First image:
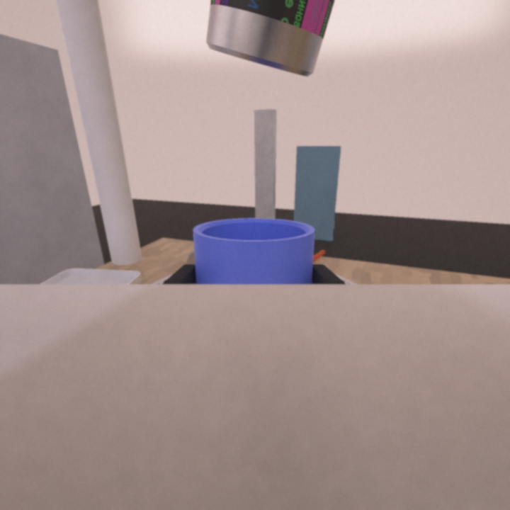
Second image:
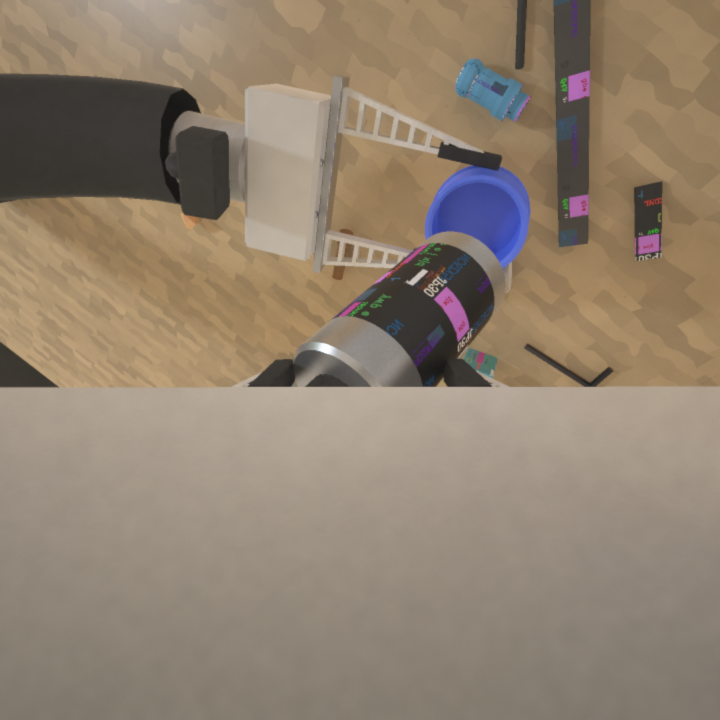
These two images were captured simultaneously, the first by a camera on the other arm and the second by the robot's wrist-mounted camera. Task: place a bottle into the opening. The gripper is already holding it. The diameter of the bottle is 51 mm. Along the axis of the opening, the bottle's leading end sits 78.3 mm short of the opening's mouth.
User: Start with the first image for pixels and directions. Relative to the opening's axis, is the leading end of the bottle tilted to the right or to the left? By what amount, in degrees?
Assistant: 14° left
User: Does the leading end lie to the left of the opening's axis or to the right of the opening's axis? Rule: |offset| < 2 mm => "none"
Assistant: Right
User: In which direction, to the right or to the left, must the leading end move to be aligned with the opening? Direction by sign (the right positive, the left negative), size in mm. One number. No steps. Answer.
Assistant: -2.7
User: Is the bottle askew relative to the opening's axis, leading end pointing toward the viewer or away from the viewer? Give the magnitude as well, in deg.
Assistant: 17° away
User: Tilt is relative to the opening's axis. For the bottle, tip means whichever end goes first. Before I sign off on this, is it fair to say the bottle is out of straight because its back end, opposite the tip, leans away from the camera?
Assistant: No
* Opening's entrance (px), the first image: (253, 227)
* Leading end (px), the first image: (259, 62)
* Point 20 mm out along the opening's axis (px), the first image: (253, 190)
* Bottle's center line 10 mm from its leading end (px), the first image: (265, 36)
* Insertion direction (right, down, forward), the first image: [0.00, 0.96, 0.30]
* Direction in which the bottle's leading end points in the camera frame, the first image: [-0.23, 0.80, 0.55]
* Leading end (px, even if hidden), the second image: (458, 277)
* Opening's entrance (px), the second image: (474, 229)
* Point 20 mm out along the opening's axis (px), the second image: (471, 238)
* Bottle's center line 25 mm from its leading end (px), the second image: (434, 302)
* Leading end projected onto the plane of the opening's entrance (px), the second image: (472, 233)
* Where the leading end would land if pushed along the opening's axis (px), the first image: (258, 227)
